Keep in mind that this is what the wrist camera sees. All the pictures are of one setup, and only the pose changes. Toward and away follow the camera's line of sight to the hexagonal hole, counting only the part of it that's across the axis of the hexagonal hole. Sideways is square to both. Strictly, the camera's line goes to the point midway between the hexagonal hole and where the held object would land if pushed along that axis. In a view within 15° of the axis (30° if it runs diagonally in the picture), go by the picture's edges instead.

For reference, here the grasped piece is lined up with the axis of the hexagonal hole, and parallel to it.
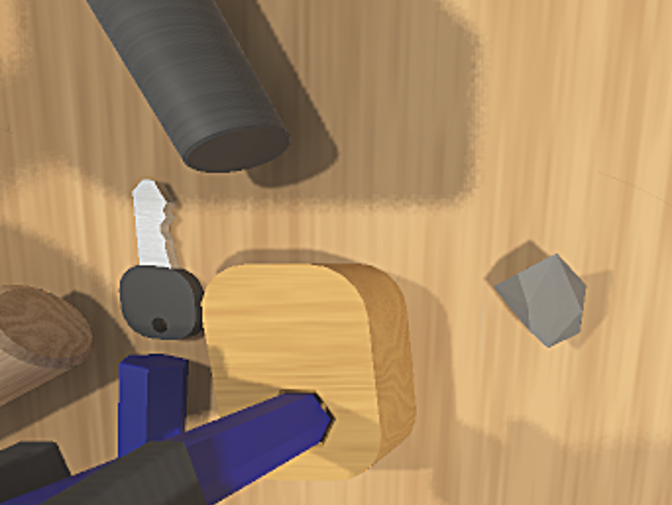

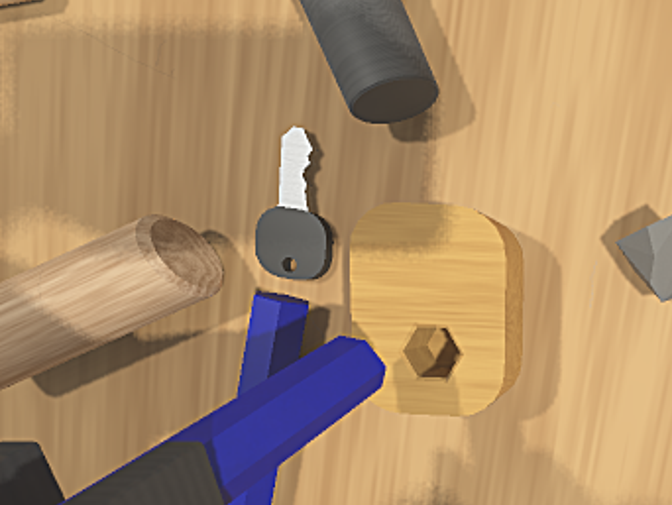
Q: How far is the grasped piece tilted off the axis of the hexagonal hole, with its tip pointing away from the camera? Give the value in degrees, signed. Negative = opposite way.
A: -27.6
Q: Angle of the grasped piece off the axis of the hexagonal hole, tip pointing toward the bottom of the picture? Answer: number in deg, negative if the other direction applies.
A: -17.2
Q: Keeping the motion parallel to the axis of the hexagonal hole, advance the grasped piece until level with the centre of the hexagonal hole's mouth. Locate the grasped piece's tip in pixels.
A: (393, 353)
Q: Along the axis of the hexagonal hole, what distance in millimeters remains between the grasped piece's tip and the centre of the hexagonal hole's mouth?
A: 14.9 mm

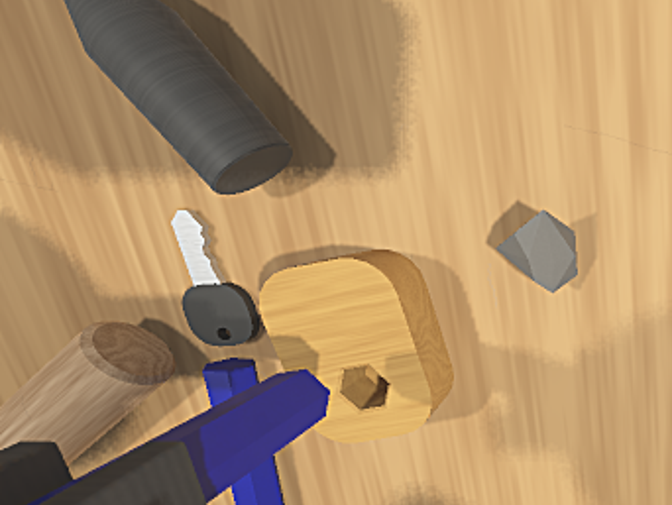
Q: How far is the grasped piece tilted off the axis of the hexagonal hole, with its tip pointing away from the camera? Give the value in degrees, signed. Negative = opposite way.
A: -2.7
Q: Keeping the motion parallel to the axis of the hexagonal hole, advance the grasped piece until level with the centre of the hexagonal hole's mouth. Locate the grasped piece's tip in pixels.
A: (354, 361)
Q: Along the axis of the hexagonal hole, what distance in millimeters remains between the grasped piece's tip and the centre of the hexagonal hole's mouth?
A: 24.6 mm

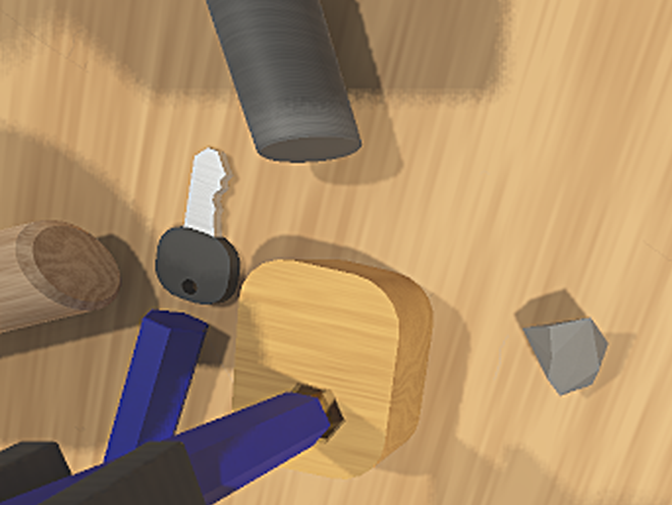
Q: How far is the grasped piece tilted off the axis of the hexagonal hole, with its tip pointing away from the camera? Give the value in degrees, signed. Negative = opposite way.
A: 0.6
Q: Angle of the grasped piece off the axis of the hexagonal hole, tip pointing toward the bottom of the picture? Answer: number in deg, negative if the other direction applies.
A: -0.3
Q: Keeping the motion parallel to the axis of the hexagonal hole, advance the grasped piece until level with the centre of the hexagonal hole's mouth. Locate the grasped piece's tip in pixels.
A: (312, 413)
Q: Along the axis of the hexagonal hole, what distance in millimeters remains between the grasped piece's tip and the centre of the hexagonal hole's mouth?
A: 4.0 mm

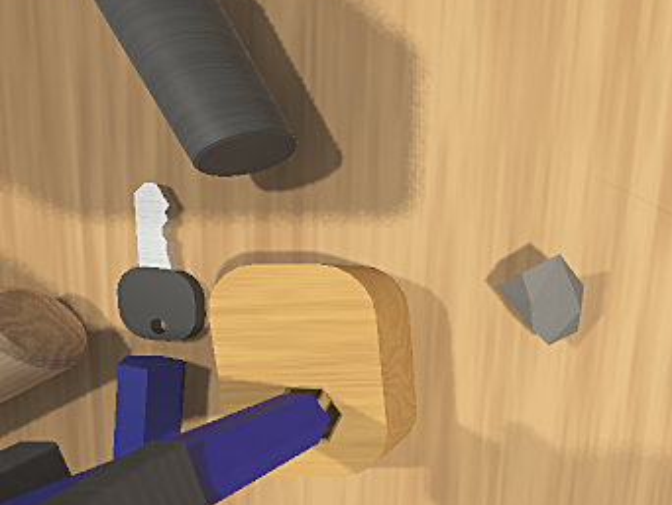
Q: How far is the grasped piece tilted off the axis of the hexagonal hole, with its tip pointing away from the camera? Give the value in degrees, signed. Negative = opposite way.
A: -3.4
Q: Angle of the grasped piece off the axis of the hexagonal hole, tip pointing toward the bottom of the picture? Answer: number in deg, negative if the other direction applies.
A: 0.0
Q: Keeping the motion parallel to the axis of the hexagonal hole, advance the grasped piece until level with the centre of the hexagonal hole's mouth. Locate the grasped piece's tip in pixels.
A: (308, 415)
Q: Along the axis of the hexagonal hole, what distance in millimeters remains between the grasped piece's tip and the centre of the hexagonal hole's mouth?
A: 2.8 mm

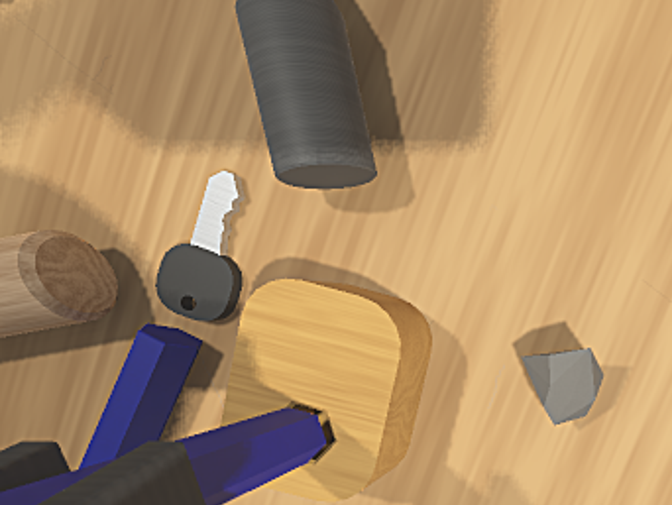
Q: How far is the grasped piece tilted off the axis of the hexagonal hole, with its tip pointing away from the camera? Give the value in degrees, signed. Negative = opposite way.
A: 0.0
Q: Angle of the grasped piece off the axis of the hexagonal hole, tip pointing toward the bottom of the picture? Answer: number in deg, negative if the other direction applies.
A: 0.0
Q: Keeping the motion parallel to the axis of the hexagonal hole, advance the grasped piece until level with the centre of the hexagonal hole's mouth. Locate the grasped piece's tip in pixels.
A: (303, 433)
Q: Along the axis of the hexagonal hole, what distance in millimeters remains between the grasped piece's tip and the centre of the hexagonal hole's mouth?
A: 2.1 mm
